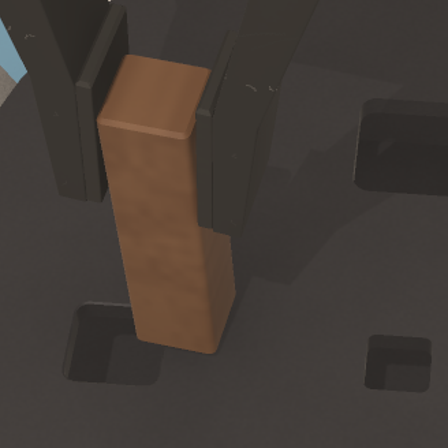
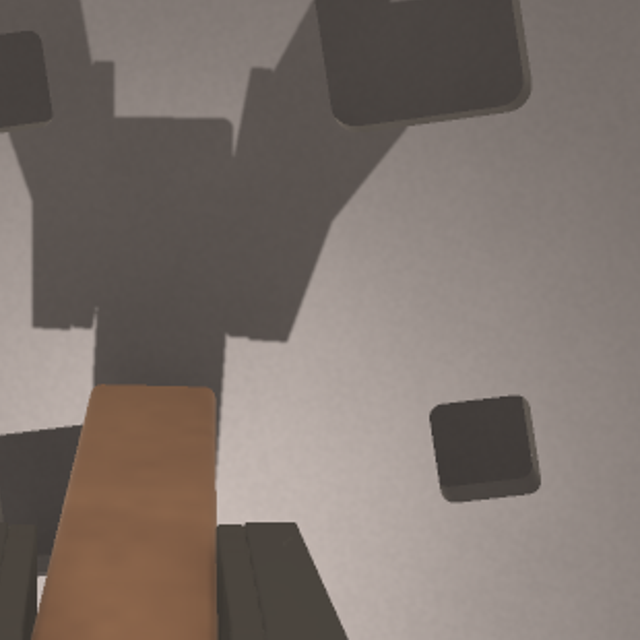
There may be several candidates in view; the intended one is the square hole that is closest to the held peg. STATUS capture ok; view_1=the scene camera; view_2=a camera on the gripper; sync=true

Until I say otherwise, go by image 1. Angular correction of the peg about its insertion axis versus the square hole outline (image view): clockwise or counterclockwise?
counterclockwise

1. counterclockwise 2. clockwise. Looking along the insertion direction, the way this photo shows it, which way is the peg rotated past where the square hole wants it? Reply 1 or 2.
2

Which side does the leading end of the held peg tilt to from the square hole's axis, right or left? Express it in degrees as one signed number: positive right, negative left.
0

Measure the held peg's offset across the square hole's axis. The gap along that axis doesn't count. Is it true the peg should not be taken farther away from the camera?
Yes
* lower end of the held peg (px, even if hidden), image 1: [186, 316]
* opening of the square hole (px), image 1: [116, 343]
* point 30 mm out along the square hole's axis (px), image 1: [91, 221]
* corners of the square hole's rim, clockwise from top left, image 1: [77, 302], [169, 308], [156, 385], [61, 379]
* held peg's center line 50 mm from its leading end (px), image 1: [155, 94]
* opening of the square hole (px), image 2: [62, 500]
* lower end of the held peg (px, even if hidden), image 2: [152, 445]
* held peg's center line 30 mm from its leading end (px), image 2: [135, 610]
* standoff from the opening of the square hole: 1.3 mm
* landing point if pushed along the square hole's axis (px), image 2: [153, 440]
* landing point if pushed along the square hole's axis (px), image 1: [187, 321]

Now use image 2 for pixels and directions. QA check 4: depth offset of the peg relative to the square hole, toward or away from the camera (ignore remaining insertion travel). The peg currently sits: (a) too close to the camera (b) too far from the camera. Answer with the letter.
a

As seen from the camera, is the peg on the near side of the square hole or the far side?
near
